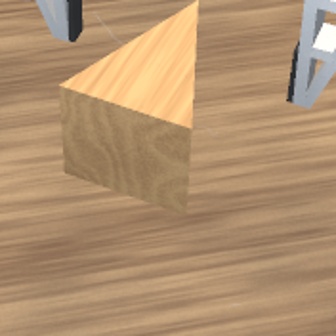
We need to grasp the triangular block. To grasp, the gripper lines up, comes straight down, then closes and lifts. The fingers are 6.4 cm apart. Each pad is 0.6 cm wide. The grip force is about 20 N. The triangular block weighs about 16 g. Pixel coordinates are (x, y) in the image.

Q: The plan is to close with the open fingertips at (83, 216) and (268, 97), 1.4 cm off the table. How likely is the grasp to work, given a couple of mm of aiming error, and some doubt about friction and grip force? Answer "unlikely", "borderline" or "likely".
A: borderline
